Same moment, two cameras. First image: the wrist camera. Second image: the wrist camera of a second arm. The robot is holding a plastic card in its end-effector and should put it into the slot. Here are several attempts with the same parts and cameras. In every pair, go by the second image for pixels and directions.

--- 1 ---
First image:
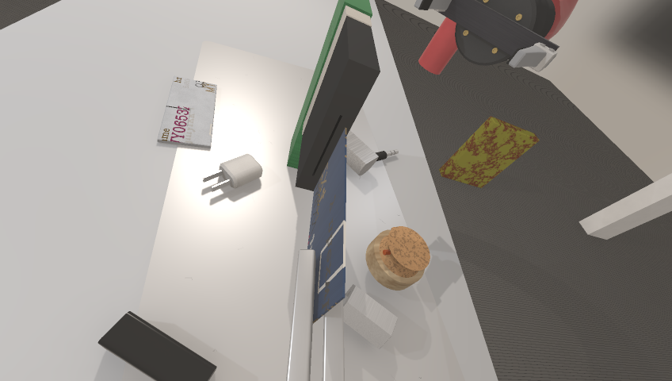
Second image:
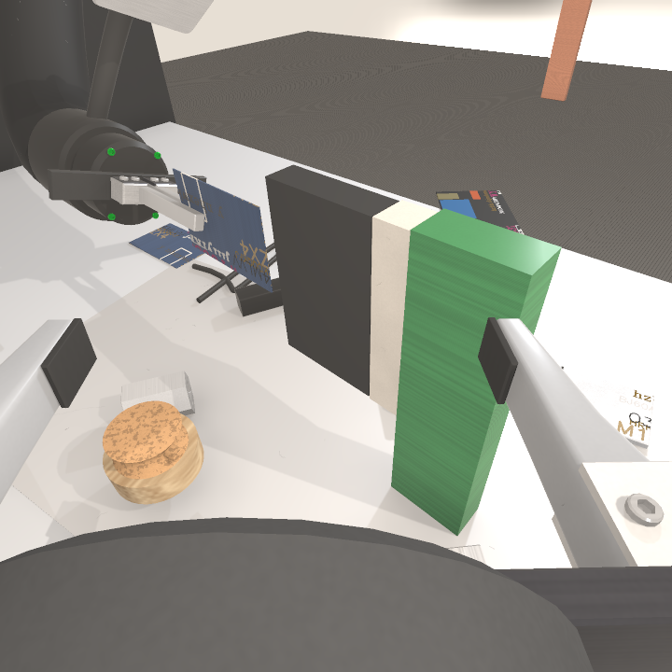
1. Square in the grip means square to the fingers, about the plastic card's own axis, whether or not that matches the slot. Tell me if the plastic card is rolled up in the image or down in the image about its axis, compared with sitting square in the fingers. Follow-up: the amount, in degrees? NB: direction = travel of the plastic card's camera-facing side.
20° down
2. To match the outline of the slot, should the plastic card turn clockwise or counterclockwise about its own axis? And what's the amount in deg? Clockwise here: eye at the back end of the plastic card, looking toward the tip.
0°
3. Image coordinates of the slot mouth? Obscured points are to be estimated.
(291, 276)
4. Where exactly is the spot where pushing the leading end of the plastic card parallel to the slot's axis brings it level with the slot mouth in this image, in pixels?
(290, 265)
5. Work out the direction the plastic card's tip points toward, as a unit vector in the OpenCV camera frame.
[0.72, 0.43, -0.55]

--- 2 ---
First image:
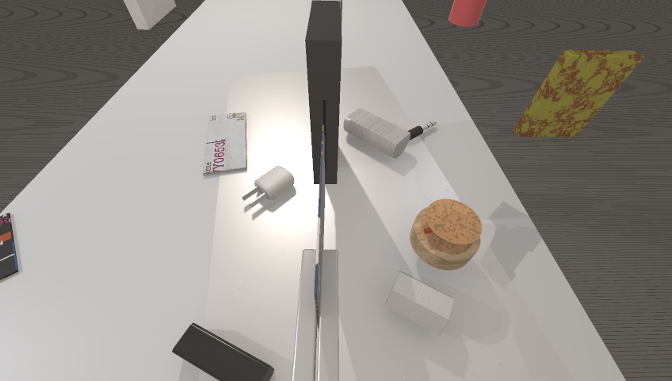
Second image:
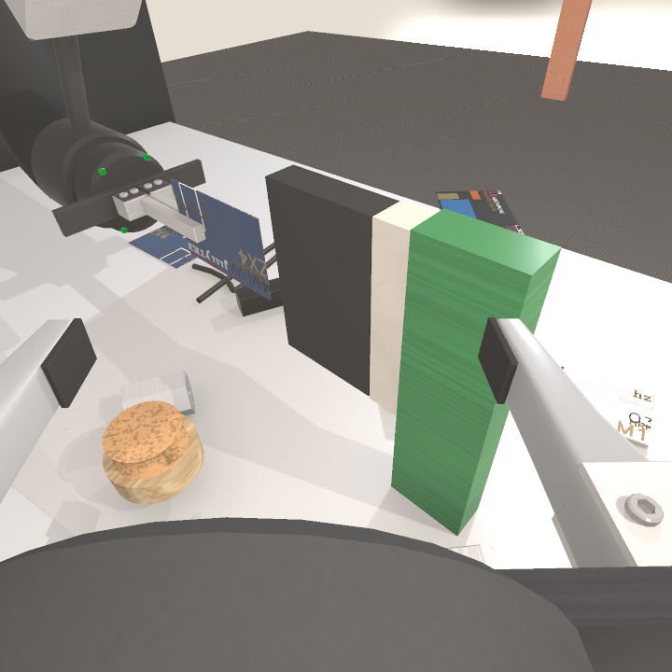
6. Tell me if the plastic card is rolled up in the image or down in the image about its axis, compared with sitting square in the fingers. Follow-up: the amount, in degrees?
0°
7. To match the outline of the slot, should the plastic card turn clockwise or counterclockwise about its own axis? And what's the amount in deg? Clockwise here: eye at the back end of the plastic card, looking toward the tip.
0°
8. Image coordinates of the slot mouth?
(291, 276)
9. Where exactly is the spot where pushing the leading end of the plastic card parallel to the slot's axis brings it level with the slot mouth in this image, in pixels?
(291, 276)
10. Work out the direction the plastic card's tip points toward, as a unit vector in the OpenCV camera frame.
[0.73, 0.43, -0.53]

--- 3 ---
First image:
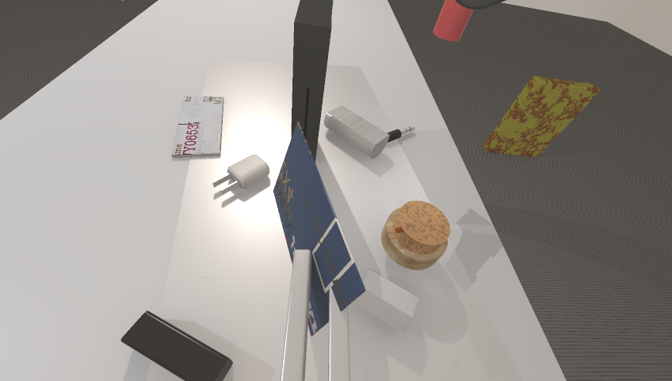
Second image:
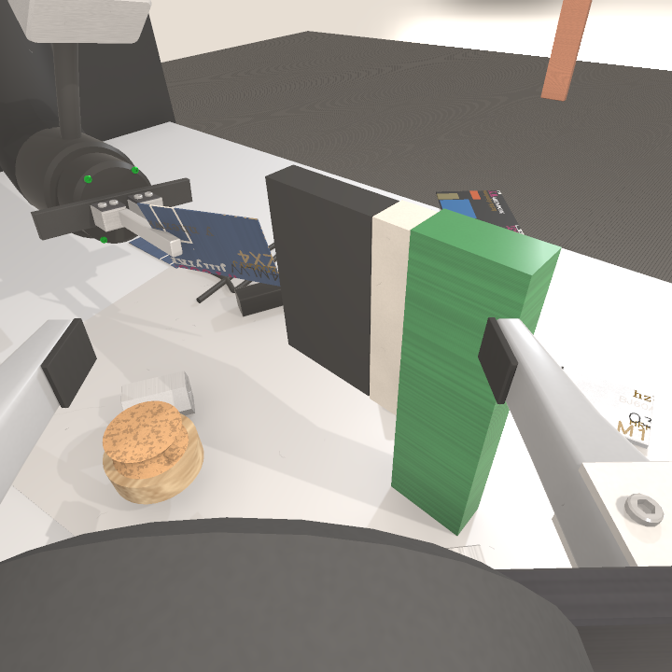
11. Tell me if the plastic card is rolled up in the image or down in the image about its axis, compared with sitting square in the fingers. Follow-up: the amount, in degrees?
22° down
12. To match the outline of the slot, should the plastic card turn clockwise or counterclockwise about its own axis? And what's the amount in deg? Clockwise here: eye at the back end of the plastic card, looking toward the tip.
14° counterclockwise
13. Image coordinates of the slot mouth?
(291, 276)
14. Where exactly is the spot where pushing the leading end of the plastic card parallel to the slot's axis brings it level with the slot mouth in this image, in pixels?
(305, 272)
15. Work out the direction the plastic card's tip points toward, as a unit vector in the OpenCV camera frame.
[0.91, 0.20, -0.35]

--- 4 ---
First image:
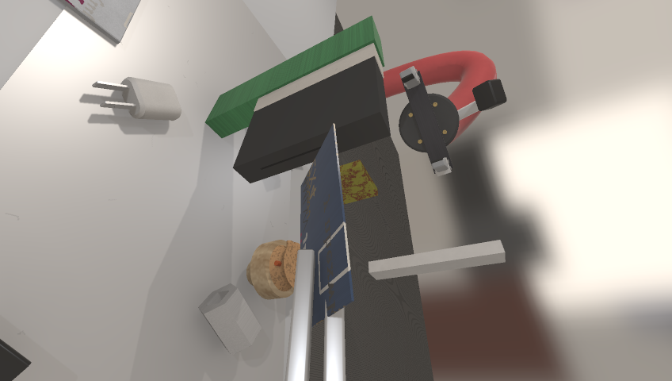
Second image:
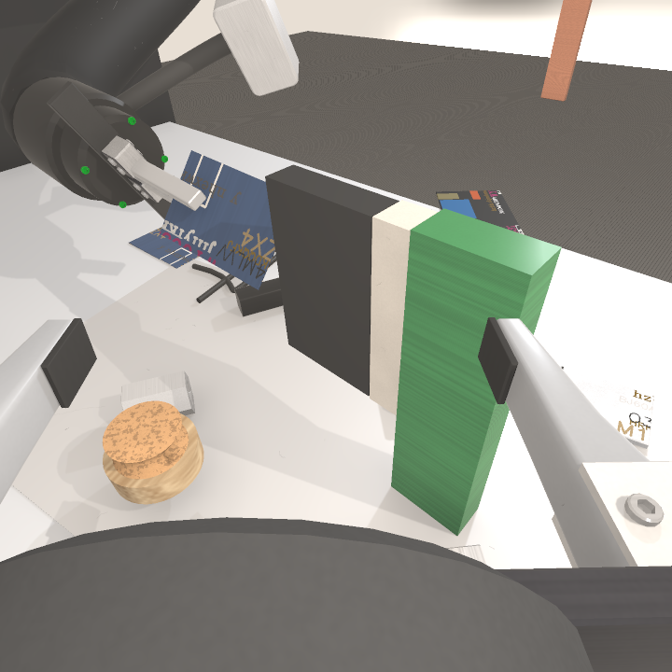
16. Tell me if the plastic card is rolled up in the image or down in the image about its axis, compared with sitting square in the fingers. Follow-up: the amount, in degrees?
22° down
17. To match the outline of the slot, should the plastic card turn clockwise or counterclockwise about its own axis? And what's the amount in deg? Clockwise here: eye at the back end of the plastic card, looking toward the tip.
40° clockwise
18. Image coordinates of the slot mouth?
(291, 276)
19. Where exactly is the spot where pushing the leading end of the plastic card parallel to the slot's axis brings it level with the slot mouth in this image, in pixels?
(290, 249)
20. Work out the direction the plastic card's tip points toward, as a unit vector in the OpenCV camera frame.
[0.78, 0.45, -0.43]
